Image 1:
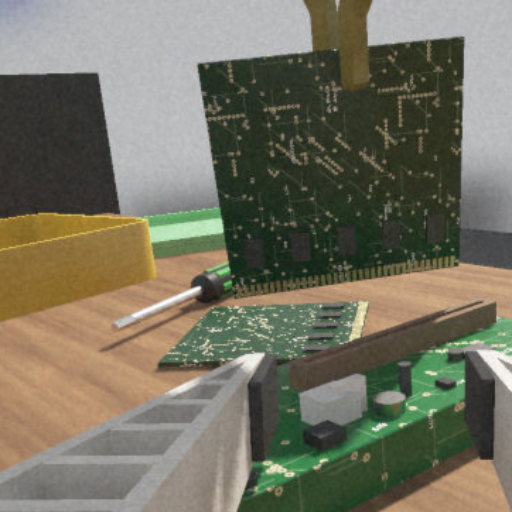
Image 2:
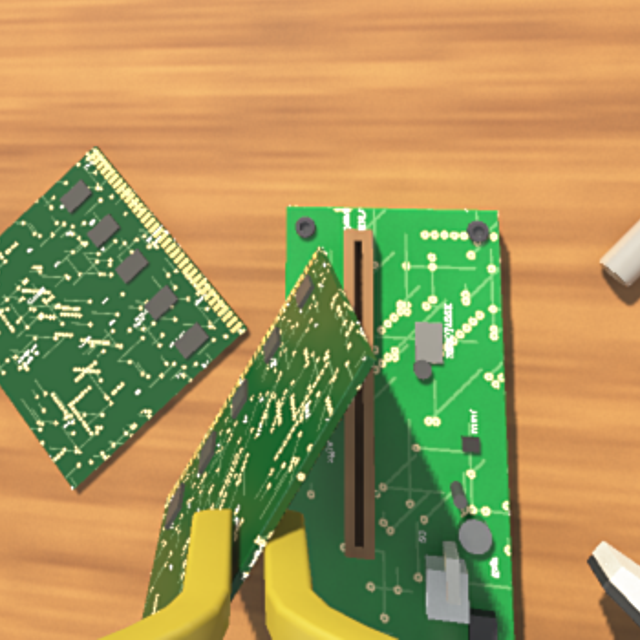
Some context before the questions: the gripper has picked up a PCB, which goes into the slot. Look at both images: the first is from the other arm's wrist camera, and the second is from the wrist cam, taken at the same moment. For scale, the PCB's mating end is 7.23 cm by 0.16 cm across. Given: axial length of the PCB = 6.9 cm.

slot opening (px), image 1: x=402, y=328
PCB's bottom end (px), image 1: x=348, y=281
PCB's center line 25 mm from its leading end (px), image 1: x=343, y=206
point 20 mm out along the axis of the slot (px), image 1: x=399, y=260
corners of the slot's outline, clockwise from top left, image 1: x=304, y=360, x=478, y=301, x=483, y=302, x=309, y=362
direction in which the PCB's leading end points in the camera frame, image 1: [0.06, 0.85, 0.52]
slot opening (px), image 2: x=358, y=388
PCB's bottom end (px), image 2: x=245, y=373
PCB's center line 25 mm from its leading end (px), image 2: x=244, y=423
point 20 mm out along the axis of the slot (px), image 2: x=356, y=412
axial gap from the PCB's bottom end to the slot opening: 10 mm
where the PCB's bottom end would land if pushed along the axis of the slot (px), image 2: x=252, y=364
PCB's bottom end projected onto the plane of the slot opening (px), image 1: x=350, y=310

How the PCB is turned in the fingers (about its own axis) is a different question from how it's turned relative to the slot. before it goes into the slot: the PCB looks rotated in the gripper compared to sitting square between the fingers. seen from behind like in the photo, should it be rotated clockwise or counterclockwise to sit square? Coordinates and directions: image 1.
counterclockwise

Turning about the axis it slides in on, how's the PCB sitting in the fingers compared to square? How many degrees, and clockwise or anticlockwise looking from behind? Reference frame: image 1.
31 degrees clockwise

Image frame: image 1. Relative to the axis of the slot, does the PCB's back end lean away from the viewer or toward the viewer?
toward

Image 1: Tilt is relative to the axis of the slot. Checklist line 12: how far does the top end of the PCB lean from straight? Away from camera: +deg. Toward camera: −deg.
-14°

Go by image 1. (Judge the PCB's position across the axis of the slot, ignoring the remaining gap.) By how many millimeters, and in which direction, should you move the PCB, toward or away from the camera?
23 mm toward the camera

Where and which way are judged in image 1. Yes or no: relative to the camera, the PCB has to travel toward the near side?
Yes

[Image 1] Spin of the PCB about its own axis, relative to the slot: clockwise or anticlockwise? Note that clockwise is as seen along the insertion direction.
clockwise

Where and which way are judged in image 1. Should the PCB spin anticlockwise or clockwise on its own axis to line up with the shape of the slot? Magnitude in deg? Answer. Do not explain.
31 deg anticlockwise

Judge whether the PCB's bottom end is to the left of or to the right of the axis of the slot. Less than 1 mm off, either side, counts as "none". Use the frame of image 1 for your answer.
left

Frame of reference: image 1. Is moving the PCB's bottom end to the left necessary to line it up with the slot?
no

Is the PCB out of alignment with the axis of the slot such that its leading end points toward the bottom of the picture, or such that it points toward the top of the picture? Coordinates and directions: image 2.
up

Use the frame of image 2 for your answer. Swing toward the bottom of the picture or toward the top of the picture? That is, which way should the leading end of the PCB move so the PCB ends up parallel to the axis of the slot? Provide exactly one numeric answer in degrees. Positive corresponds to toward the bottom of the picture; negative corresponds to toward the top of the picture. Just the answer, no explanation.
+9

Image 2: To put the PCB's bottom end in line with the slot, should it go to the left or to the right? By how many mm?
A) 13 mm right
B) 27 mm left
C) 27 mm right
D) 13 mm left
C
